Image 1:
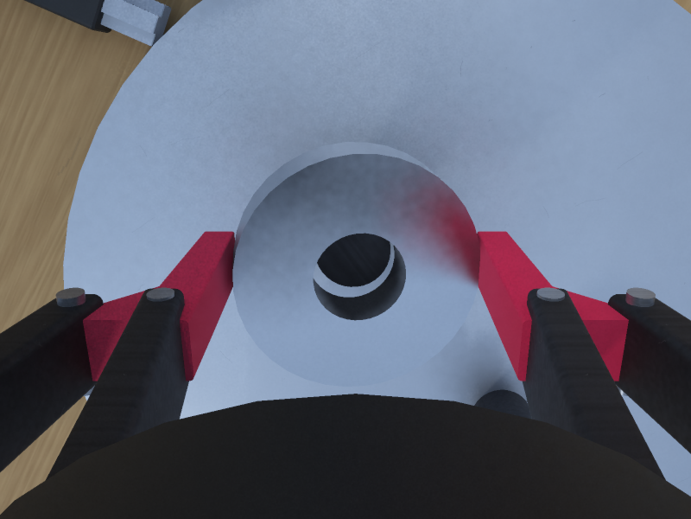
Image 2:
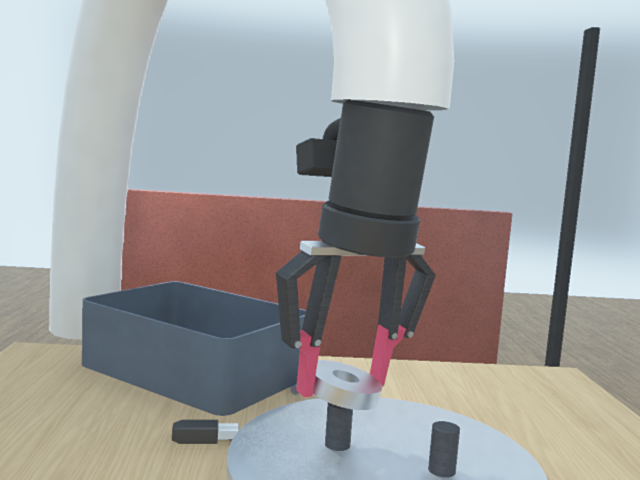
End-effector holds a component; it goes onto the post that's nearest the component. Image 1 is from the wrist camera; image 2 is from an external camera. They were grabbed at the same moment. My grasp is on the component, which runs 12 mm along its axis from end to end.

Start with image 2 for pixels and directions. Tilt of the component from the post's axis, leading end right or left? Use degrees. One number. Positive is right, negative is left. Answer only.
-12
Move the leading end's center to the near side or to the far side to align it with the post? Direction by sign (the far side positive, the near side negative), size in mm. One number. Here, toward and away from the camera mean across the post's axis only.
0
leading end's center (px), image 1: (351, 257)
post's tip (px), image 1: (352, 250)
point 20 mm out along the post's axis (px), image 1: (349, 272)
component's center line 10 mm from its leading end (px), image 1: (358, 273)
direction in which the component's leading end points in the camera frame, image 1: [-0.15, -0.36, 0.92]
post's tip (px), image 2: (340, 403)
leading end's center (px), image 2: (341, 392)
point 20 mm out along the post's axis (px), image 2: (342, 377)
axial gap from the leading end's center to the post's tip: 9 mm
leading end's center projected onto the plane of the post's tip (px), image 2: (340, 403)
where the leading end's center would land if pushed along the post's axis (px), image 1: (352, 248)
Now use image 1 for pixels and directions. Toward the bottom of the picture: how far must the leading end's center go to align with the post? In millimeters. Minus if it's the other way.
0
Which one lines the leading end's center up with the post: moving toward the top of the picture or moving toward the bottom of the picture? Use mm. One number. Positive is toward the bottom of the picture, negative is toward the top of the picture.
0
